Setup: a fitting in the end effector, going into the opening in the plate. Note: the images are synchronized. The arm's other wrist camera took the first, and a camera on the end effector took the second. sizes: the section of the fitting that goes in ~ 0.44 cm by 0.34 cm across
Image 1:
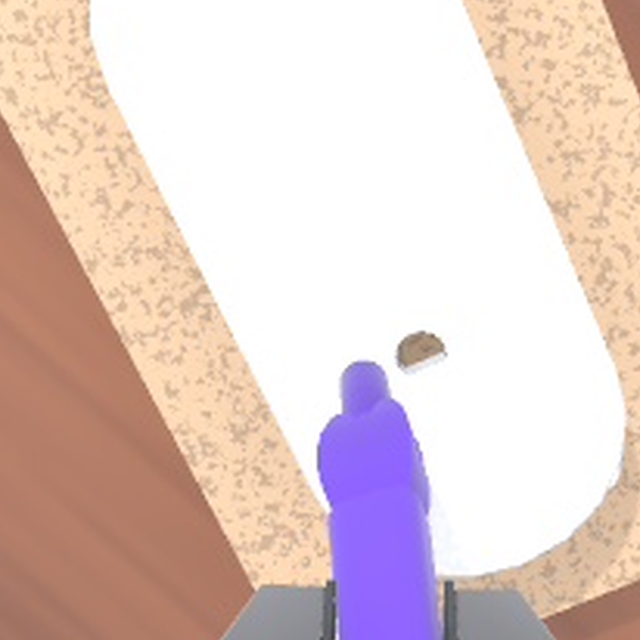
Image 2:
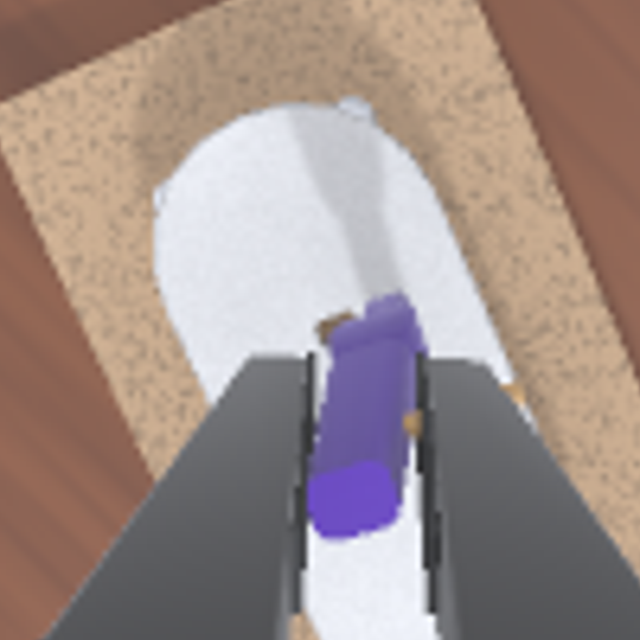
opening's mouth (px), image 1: x=421, y=355
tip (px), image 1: x=363, y=381
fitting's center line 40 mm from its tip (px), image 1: x=384, y=581
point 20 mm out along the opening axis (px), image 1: x=437, y=440
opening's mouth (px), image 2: x=337, y=328
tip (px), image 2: x=388, y=306
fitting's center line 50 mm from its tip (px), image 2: x=363, y=440
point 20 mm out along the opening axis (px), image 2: x=323, y=374
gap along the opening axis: 0.2 mm
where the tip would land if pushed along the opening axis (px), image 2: x=388, y=306
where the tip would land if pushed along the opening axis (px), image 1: x=363, y=381

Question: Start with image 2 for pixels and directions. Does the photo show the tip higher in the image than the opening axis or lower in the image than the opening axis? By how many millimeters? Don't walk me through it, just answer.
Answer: higher, 2.4 mm

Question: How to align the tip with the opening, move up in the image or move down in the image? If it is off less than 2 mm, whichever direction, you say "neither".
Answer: down

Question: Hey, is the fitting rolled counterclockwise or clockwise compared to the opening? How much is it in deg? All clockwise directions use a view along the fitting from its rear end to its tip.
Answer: clockwise, 6°

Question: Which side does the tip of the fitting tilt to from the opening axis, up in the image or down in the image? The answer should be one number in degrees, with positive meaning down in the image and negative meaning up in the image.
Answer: 0
